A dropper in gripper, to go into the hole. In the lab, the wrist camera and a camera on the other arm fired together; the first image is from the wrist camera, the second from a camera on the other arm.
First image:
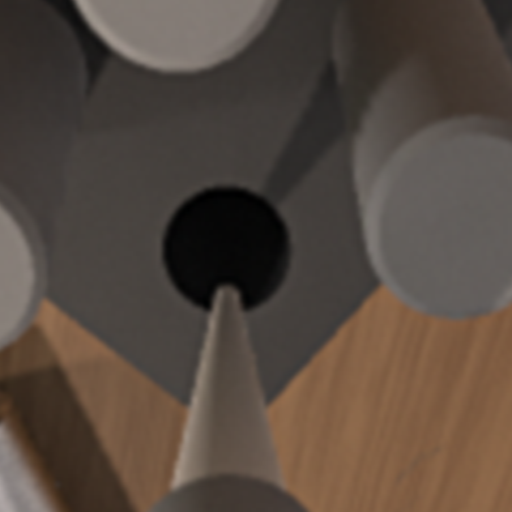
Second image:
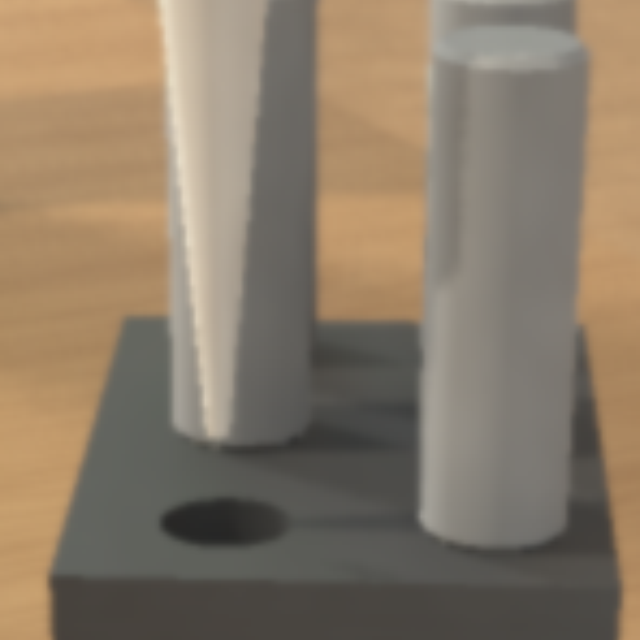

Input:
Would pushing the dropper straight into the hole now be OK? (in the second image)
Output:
Yes. It's lined up and straight, so guide it straight in.
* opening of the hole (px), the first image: (226, 251)
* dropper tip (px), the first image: (227, 297)
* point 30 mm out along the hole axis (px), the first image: (227, 373)
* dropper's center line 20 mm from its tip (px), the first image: (227, 381)
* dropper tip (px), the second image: (218, 434)
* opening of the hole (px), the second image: (225, 522)
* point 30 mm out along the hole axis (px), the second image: (222, 246)
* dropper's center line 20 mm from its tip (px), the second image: (216, 246)
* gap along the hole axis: 10 mm
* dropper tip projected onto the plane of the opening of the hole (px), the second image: (219, 524)
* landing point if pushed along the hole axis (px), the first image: (227, 259)
